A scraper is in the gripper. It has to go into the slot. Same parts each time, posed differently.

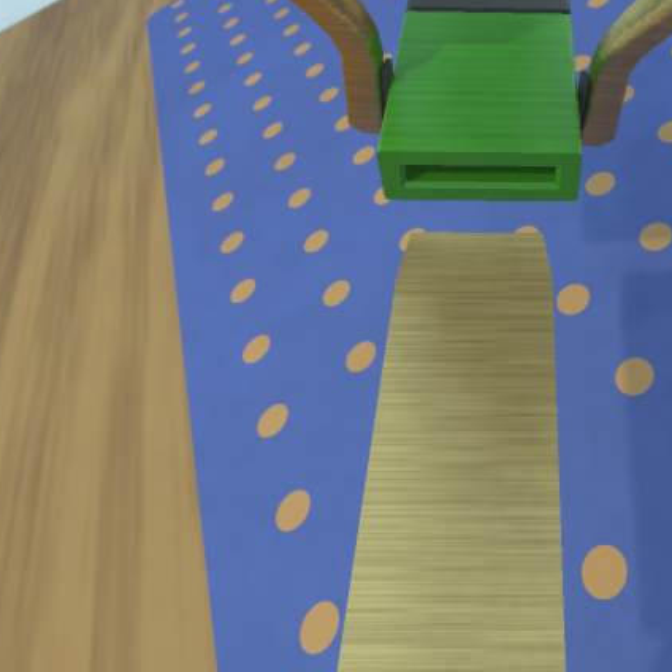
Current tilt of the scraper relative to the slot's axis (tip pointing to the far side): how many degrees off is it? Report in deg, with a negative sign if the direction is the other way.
0
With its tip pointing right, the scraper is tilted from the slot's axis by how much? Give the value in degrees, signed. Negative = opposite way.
0
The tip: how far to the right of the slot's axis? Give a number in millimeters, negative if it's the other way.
0.0

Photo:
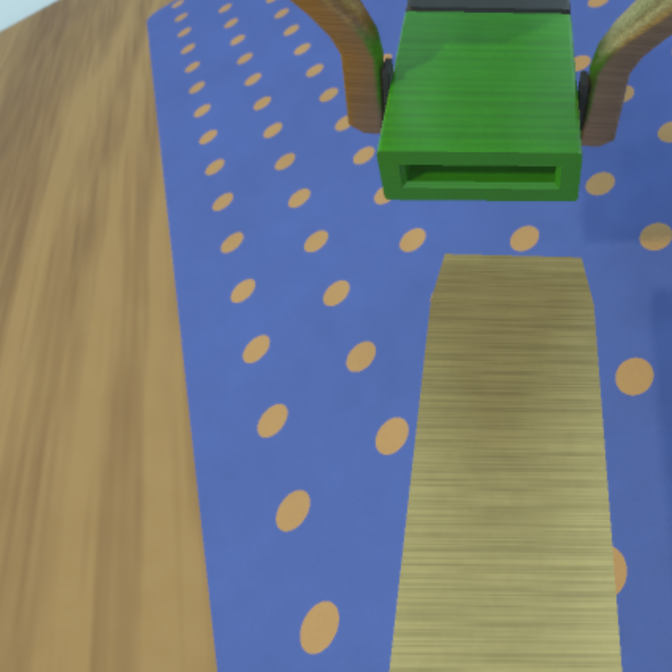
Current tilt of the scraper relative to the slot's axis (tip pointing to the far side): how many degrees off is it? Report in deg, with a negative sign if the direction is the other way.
0
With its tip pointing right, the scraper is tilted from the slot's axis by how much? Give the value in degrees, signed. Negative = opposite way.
0
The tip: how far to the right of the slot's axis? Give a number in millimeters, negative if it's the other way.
5.5

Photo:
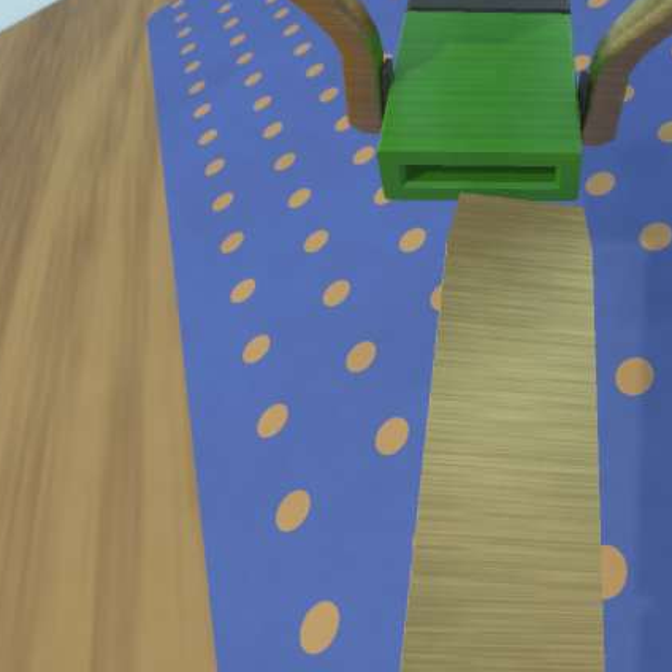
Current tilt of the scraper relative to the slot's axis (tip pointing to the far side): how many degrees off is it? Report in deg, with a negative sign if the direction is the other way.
-9
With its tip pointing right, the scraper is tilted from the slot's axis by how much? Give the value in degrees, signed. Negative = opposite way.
2
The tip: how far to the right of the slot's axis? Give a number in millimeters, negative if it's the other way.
6.8

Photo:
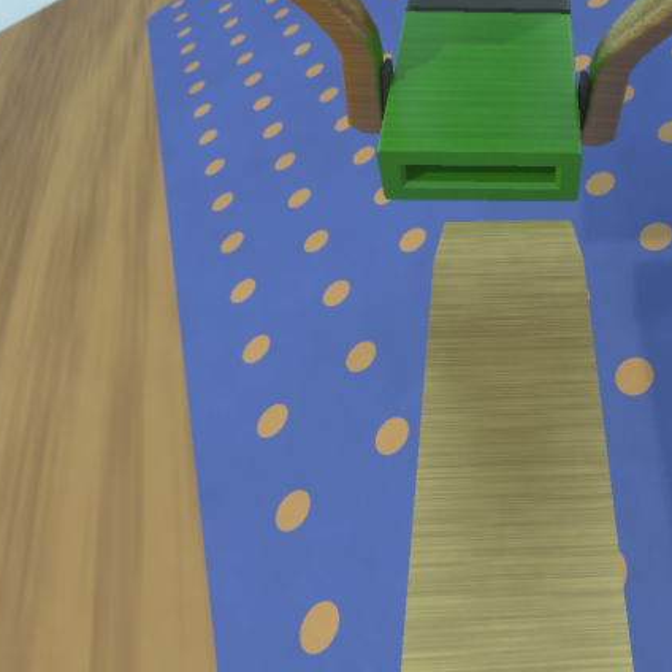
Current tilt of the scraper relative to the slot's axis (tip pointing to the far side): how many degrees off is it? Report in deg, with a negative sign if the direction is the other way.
4
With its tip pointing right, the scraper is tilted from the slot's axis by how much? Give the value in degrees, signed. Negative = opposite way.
-2
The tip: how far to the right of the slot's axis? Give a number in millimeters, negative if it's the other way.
4.7

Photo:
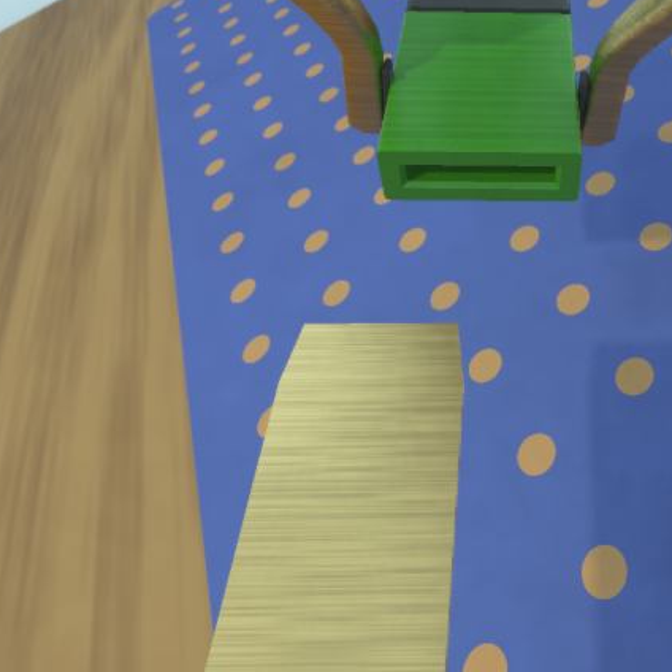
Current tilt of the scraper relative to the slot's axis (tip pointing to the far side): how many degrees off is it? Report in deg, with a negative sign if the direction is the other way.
0
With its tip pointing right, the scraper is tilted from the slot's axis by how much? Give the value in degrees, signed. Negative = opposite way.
0
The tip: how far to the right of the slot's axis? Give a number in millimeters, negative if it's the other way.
-12.1
